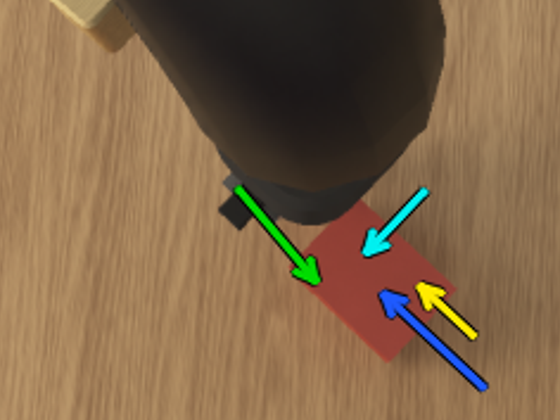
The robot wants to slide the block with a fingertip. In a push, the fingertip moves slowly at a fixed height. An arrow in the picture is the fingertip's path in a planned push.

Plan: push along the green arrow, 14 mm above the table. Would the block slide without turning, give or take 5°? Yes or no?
No
